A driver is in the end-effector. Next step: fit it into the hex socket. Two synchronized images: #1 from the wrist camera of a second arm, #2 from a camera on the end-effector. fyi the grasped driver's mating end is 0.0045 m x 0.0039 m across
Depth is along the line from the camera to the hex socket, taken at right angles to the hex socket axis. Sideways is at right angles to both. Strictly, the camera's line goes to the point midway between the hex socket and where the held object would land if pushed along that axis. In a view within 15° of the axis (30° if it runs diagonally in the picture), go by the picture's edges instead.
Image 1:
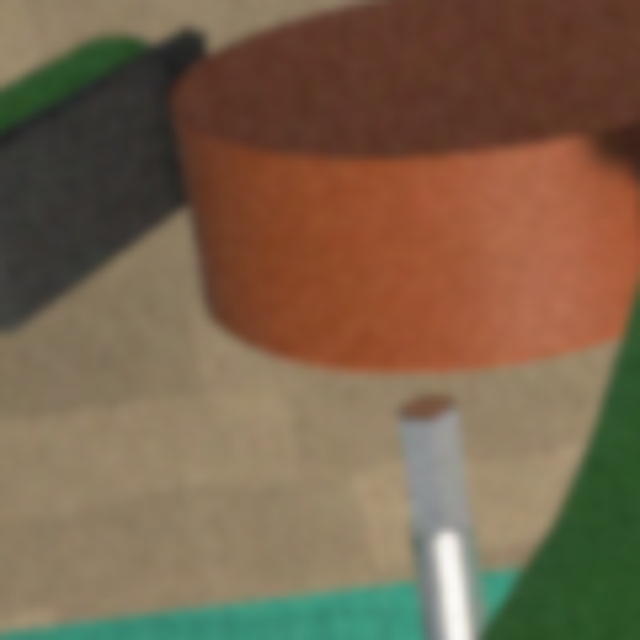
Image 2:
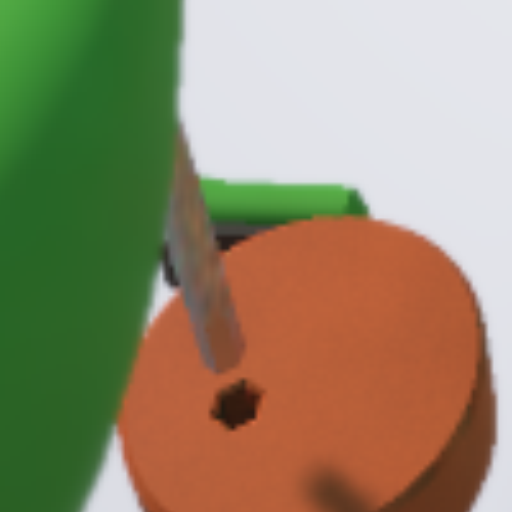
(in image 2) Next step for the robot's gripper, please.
It's lined up and straight, so slide it straight in.
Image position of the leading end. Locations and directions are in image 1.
(426, 405)
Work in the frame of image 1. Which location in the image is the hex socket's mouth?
(410, 288)
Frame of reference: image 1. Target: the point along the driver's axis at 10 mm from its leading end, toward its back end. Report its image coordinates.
(441, 521)
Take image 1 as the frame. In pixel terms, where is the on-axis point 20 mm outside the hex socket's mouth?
(440, 525)
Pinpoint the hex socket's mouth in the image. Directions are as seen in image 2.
(237, 405)
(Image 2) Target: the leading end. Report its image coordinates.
(225, 356)
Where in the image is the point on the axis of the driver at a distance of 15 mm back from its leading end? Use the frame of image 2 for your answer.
(201, 277)
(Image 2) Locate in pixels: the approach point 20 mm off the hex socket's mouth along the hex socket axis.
(207, 303)
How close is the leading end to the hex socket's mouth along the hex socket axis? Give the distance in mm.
9.8 mm
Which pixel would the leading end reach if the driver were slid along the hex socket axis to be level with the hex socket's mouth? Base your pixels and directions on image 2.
(239, 404)
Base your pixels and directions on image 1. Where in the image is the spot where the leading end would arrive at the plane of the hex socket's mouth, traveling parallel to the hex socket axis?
(412, 287)
